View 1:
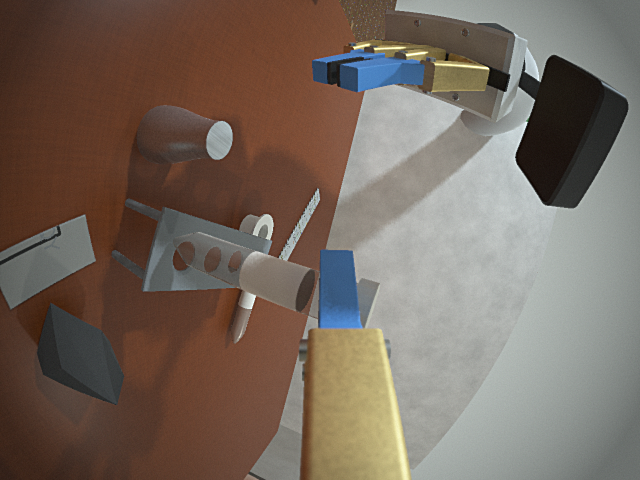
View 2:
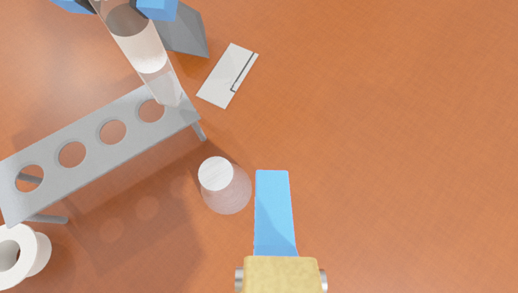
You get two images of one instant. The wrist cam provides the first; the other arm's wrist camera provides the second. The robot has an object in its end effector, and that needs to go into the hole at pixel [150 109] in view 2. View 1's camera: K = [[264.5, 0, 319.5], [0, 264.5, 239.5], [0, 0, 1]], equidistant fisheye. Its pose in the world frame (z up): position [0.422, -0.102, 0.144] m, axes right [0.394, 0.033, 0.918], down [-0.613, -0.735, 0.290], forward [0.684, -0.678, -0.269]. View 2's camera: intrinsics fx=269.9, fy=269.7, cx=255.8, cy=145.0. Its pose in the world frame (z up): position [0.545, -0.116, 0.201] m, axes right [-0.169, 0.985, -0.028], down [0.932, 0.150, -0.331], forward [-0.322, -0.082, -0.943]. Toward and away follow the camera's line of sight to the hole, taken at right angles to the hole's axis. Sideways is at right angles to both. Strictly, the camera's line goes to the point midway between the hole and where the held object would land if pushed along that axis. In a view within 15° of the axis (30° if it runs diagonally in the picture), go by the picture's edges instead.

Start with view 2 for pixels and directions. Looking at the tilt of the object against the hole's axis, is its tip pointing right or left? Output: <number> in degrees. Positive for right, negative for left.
-2
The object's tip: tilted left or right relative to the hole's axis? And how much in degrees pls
2 deg left
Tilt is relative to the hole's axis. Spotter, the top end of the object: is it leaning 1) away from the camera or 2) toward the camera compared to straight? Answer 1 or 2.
2
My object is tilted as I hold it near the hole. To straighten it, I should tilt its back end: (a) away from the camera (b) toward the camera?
a
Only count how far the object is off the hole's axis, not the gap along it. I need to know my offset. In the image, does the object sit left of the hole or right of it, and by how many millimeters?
Right of it, 14.1 mm
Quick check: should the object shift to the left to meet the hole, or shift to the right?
It should shift to the left.
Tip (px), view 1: [175, 241]
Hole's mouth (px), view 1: [185, 257]
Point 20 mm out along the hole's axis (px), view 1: [211, 269]
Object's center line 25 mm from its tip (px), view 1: [210, 255]
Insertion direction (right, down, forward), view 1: [-0.92, -0.29, 0.27]
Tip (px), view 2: [175, 105]
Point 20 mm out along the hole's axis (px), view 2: [137, 94]
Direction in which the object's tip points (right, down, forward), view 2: [-0.03, 0.32, 0.95]
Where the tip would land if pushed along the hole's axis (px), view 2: [177, 108]
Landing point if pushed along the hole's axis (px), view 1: [170, 238]
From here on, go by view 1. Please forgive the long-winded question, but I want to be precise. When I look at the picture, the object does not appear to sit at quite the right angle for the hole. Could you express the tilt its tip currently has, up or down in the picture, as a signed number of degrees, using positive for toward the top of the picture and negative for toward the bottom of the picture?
-2°
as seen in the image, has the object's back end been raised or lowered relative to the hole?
it's been raised.
